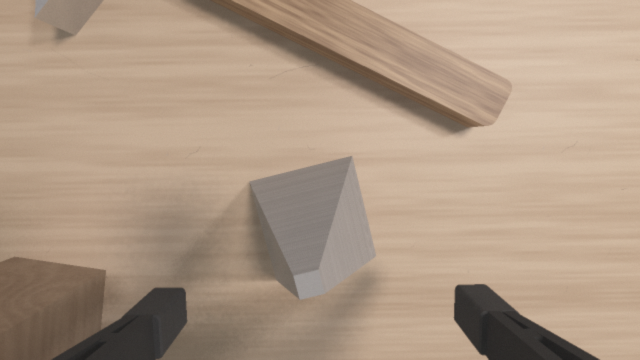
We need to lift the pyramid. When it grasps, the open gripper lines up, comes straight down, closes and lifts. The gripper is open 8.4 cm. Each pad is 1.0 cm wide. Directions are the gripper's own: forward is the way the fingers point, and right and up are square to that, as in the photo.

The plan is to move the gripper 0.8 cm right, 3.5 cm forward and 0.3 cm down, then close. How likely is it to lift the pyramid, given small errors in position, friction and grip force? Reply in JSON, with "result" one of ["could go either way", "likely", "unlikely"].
{"result": "could go either way"}

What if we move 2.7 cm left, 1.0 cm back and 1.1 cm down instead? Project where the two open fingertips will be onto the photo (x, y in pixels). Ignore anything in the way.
[84, 358] and [374, 355]

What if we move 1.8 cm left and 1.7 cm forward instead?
[153, 284] and [385, 282]

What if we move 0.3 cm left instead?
[177, 305] and [444, 303]

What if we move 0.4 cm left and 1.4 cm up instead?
[170, 261] and [440, 259]

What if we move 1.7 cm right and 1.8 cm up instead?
[238, 249] and [509, 246]

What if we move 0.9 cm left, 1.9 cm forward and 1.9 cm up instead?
[178, 232] and [409, 229]

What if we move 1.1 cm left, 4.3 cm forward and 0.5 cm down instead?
[198, 271] and [389, 269]
